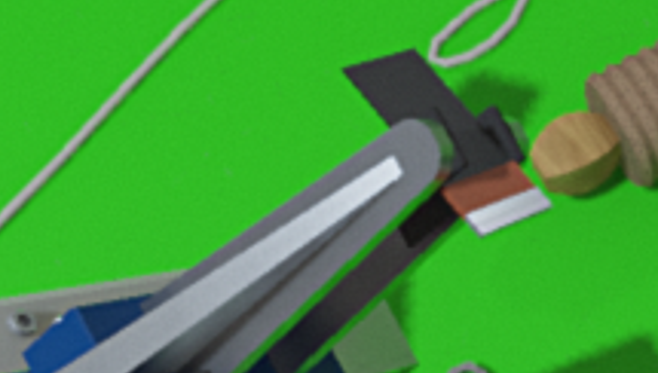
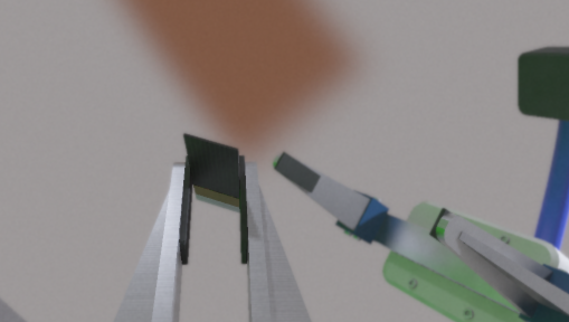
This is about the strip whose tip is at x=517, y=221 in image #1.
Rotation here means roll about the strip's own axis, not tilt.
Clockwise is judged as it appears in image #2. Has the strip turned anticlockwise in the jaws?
No

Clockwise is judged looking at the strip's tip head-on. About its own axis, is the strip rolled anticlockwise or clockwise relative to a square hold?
Anticlockwise

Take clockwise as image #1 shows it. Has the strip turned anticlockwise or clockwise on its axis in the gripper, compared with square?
Anticlockwise

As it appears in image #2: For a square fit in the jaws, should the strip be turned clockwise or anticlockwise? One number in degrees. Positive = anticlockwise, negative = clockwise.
20.0
